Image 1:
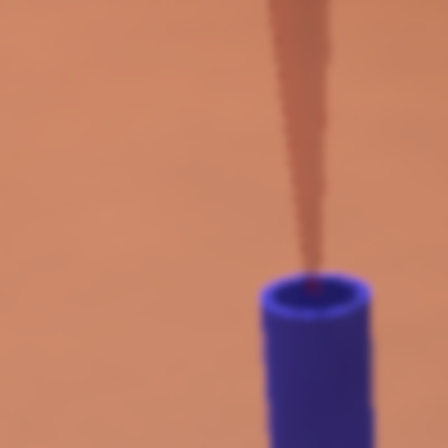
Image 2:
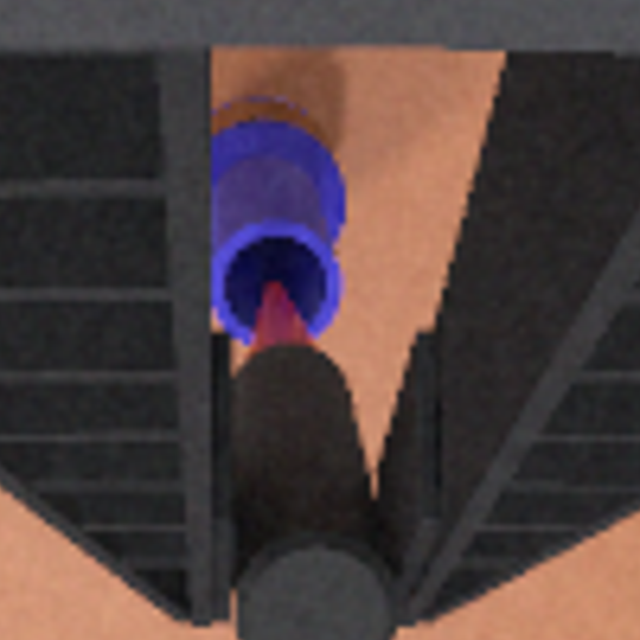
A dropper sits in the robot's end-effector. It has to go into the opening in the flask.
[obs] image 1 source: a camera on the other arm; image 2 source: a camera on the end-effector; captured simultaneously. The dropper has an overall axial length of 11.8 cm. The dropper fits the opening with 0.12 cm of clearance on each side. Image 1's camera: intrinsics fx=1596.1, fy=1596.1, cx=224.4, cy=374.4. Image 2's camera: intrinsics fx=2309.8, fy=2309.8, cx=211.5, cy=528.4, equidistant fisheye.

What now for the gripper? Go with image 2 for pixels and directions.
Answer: It's lined up and straight, so slide it straight in.
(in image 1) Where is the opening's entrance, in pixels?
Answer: (315, 294)
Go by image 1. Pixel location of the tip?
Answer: (313, 292)
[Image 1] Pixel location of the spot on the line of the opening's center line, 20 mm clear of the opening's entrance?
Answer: (308, 159)
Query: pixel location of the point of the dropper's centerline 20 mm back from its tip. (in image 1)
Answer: (306, 157)
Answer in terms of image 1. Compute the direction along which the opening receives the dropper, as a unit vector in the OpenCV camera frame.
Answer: [0.07, 0.90, 0.43]
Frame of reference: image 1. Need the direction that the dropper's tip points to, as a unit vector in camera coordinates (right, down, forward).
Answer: [0.07, 0.90, 0.43]
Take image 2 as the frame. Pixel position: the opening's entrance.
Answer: (275, 286)
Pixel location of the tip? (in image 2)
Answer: (274, 289)
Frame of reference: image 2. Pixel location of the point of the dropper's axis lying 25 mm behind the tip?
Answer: (280, 334)
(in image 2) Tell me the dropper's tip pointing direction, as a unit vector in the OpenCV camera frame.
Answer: [0.00, -0.30, 0.96]
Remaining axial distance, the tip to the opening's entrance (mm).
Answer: 0.2 mm
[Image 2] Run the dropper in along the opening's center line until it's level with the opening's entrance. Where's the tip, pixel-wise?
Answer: (274, 289)
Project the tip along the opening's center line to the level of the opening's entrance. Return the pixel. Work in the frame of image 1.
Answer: (313, 293)
